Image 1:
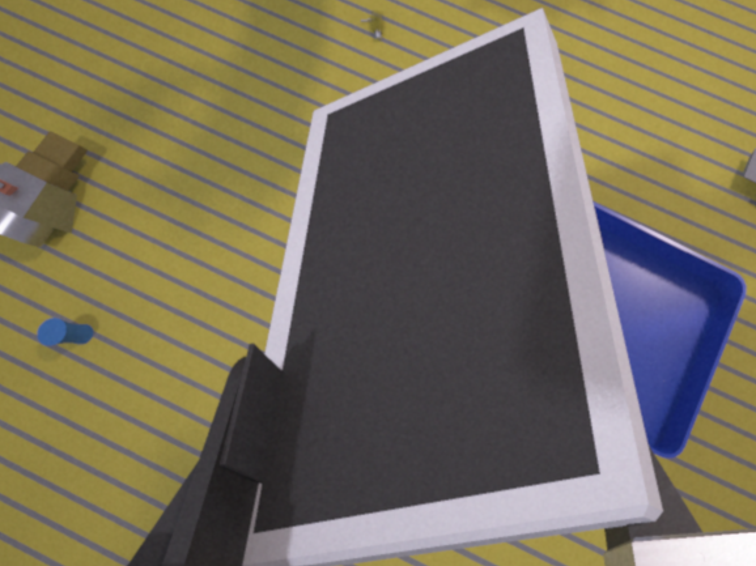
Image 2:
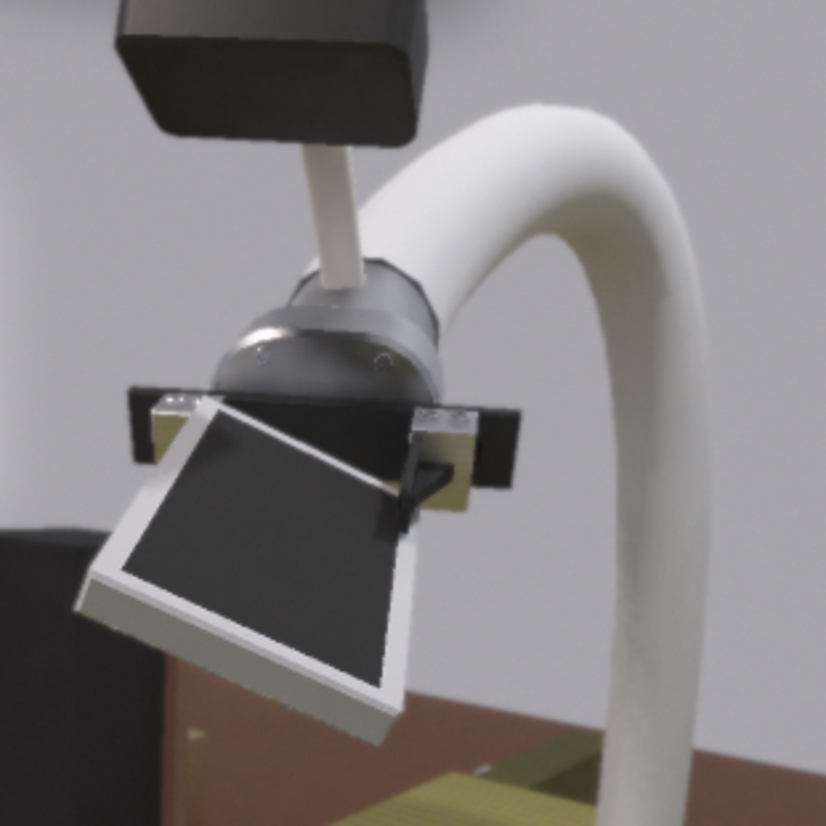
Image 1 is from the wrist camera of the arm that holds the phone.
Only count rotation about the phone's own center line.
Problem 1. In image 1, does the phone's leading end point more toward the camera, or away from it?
away
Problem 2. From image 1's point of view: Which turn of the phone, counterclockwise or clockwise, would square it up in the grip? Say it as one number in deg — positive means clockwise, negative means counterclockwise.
24
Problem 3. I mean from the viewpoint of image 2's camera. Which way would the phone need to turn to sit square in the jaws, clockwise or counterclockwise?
counterclockwise
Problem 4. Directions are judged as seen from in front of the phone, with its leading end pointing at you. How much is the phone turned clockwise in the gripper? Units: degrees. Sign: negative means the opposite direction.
24
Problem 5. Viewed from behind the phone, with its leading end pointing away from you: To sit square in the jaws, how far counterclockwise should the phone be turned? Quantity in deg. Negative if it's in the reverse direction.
-24
